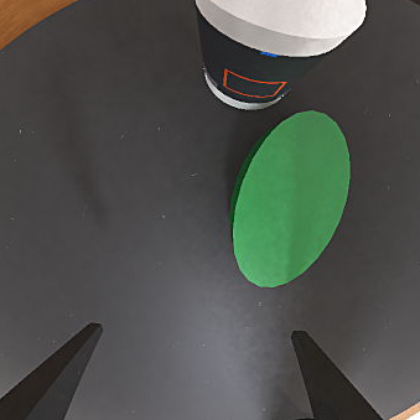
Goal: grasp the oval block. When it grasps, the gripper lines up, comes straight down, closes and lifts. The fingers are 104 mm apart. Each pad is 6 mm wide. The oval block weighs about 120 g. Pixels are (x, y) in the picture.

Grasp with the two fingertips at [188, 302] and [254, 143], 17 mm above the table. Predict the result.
A finger hits the oval block on the way in.
